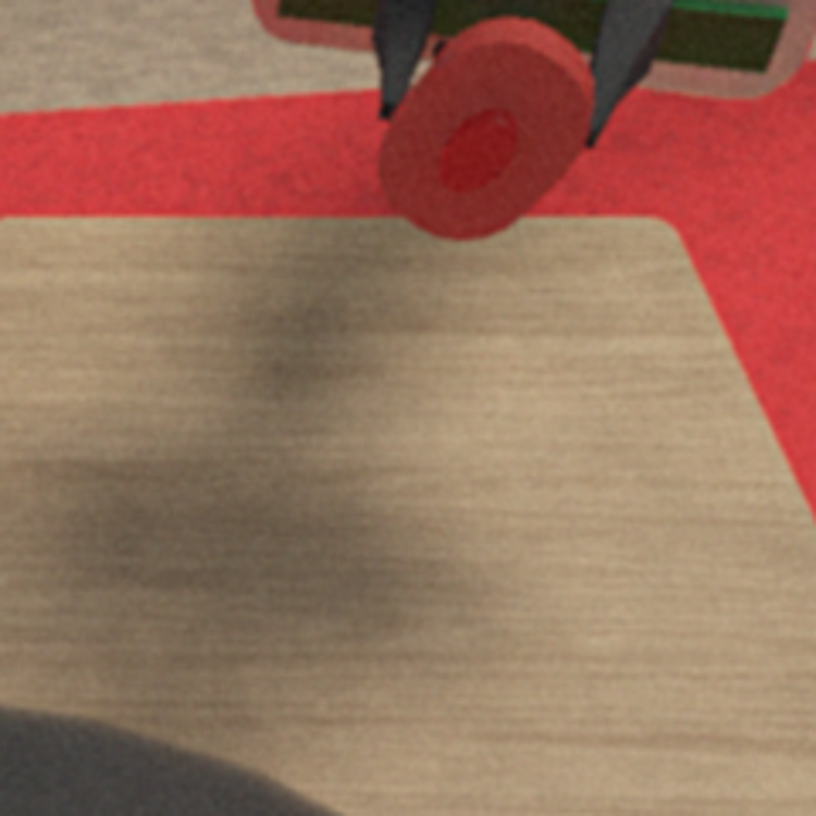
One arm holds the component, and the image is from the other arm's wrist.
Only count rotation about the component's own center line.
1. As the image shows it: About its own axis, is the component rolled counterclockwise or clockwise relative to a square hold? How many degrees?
clockwise, 28°
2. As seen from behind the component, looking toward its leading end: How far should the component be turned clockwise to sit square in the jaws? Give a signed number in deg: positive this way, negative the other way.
28
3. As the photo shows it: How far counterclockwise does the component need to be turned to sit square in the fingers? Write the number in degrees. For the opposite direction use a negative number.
28
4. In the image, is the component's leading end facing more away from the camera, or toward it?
toward
